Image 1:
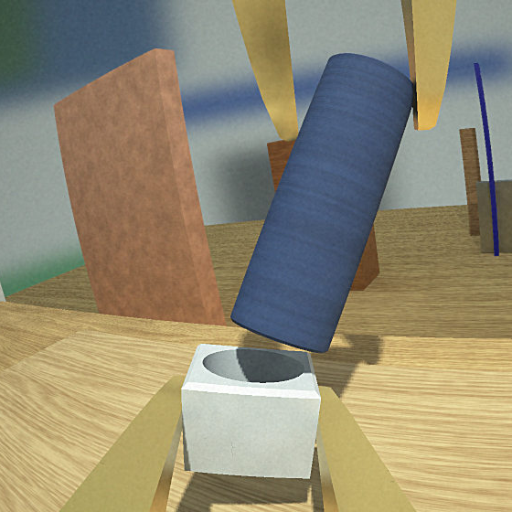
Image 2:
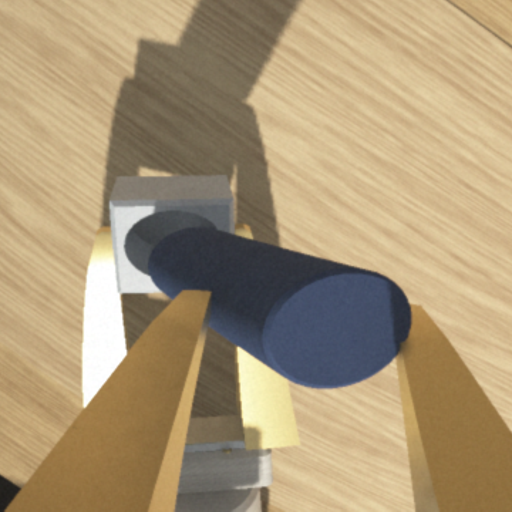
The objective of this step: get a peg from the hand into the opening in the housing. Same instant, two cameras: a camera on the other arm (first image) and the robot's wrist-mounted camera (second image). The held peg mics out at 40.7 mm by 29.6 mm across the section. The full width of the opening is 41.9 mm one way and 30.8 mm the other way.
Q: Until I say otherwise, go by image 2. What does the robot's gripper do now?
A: Swing the peg's tail end 15° to the left and 12° further from the camera, pivoting on its tip. Move the peg 8.9 mm to the left and 2.6 mm nearer to the camera. Then slide it straight in.
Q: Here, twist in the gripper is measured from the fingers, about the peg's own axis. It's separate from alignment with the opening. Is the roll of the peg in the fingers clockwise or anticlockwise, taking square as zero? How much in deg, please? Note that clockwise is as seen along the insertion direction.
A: anticlockwise, 6°
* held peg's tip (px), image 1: [278, 336]
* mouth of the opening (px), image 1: [253, 364]
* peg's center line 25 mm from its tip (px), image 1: [299, 276]
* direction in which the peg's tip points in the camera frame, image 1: [-0.34, 0.94, -0.05]
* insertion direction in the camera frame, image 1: [-0.11, 0.97, 0.20]
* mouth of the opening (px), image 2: [174, 246]
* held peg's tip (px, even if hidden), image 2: [197, 264]
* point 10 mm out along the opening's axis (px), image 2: [174, 254]
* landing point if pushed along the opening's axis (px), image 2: [195, 251]
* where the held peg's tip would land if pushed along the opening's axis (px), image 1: [275, 369]
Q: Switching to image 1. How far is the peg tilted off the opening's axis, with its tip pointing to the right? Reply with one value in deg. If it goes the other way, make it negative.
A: -15
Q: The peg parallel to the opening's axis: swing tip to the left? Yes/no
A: no
